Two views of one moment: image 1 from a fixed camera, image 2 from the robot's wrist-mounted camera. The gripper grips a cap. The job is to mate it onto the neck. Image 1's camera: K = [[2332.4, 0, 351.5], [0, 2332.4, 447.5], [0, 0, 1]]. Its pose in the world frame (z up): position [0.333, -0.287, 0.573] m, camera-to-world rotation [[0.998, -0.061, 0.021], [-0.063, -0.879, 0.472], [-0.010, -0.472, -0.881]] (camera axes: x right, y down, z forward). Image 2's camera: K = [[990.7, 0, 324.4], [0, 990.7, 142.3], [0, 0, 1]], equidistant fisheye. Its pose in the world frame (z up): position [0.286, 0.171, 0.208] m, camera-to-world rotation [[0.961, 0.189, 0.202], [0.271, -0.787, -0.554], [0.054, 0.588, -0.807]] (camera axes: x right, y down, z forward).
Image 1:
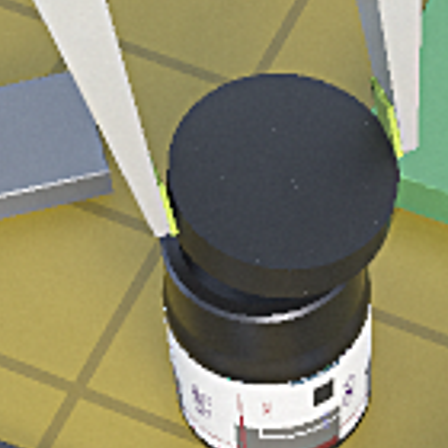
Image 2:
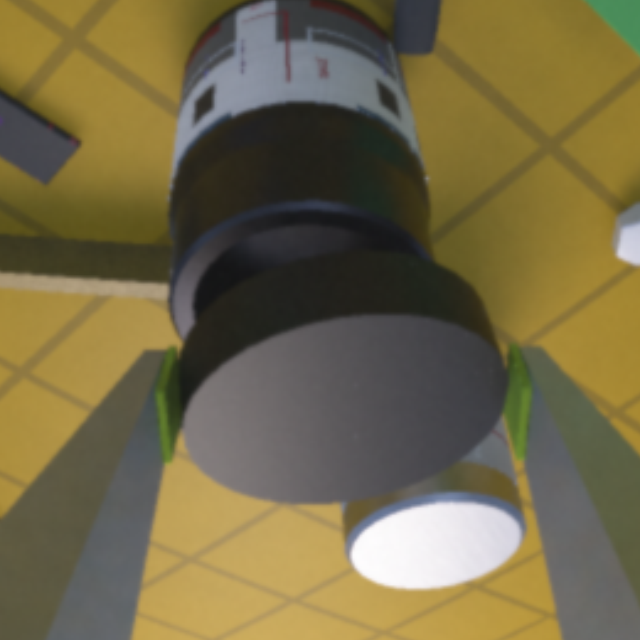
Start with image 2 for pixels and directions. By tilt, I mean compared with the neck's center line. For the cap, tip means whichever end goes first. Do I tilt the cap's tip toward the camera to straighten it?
No.
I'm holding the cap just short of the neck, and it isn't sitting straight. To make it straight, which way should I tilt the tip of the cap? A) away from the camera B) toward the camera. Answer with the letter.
A
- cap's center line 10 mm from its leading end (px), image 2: [345, 403]
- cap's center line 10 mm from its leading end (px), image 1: [282, 177]
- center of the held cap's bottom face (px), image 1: [279, 199]
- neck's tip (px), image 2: [304, 310]
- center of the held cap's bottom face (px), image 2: [336, 359]
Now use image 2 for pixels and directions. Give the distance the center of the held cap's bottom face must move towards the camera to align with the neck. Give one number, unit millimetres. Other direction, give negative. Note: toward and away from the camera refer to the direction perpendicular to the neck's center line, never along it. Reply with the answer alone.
0.3
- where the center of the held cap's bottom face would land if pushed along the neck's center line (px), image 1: [281, 227]
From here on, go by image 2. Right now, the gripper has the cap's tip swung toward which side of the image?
Left
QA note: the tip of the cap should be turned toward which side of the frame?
Right
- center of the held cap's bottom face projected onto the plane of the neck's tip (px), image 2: [332, 309]
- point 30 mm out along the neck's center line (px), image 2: [311, 436]
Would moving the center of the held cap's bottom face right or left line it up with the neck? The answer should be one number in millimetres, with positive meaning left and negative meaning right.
5.2
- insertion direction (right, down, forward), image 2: [-0.05, -0.59, 0.81]
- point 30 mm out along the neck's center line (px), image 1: [256, 164]
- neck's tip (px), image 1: [262, 233]
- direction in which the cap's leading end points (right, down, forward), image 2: [-0.15, -0.63, 0.76]
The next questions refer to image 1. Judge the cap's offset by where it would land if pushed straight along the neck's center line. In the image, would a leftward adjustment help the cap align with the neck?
Yes
